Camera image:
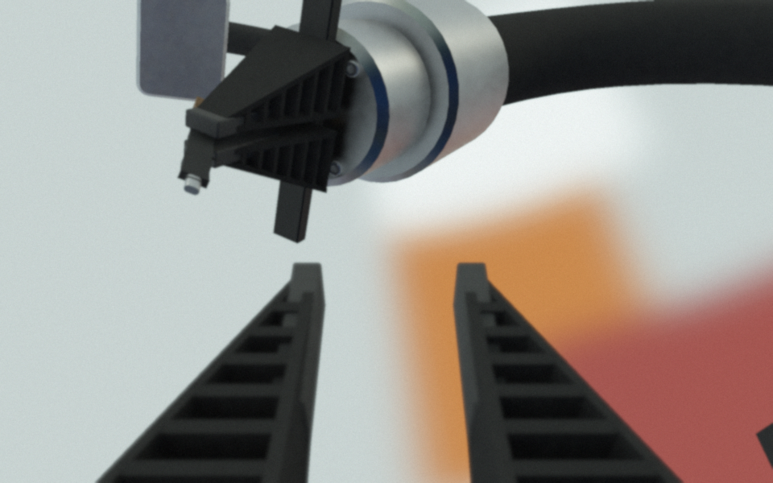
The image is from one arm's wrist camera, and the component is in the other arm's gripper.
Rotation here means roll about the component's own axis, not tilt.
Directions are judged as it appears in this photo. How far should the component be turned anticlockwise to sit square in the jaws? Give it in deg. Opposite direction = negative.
17

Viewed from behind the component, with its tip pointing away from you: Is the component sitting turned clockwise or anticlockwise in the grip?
anticlockwise

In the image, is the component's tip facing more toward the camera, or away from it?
toward

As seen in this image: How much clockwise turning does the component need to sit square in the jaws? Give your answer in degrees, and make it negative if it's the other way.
-17
